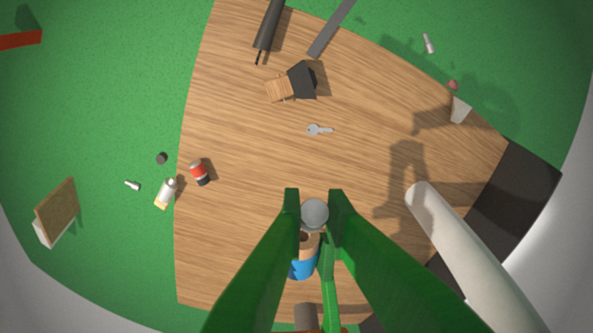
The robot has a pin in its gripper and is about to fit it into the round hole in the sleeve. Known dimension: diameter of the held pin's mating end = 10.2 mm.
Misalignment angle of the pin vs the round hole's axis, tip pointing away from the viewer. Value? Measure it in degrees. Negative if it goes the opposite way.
27
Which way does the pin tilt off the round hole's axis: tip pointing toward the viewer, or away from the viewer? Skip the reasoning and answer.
away
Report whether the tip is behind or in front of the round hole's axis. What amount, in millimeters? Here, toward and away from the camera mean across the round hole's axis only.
0.0 mm
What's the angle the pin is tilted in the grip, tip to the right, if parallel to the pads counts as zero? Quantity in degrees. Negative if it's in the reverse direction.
0
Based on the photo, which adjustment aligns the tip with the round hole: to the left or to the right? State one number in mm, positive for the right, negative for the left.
-3.8
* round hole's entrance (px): (301, 235)
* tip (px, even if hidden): (308, 226)
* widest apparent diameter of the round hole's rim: 15 px
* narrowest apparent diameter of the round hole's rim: 12 px
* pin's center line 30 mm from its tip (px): (313, 215)
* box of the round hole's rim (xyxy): [294, 229, 309, 241]
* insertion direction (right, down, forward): [-0.04, 0.81, 0.58]
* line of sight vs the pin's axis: 13°
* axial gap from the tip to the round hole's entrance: 10.8 mm
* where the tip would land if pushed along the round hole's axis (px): (306, 235)
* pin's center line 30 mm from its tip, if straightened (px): (312, 193)
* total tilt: 27°
